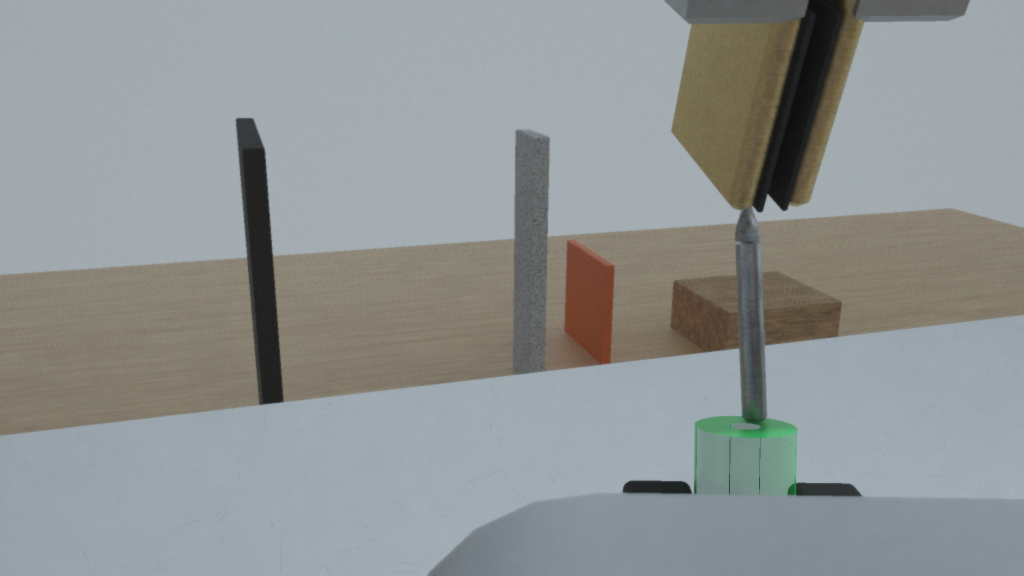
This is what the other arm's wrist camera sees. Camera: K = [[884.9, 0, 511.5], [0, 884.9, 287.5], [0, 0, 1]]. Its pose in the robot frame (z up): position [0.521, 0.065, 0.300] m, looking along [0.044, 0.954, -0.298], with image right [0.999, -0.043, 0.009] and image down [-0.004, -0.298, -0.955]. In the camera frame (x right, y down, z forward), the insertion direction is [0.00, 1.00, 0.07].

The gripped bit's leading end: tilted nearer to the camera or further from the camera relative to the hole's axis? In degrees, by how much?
2° further
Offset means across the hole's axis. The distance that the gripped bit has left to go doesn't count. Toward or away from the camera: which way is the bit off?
Away from the camera
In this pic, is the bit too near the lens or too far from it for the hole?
Too far
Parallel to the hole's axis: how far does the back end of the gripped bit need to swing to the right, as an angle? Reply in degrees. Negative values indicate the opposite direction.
+3
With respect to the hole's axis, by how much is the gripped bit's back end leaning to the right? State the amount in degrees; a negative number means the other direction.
-3
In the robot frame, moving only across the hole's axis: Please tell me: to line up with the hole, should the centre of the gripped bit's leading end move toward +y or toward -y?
-y
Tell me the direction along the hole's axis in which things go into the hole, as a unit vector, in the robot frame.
[0.00, -0.23, -0.97]
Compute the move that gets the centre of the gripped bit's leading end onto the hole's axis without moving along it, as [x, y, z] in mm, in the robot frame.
[-2.2, -3.1, 0.7]
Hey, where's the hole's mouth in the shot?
[745, 426]
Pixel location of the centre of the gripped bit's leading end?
[754, 419]
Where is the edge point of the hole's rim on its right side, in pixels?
[760, 427]
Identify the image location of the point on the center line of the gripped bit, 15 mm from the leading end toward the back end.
[750, 307]
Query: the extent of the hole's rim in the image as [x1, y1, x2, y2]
[730, 423, 760, 429]
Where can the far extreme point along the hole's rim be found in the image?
[745, 423]
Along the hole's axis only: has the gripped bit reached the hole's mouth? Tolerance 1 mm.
Yes
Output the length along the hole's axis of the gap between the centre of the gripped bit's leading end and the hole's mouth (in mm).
0.2
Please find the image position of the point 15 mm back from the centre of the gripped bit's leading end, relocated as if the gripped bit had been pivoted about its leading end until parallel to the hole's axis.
[756, 307]
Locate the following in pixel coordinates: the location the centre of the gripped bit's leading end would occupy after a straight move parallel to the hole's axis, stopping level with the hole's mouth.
[754, 420]
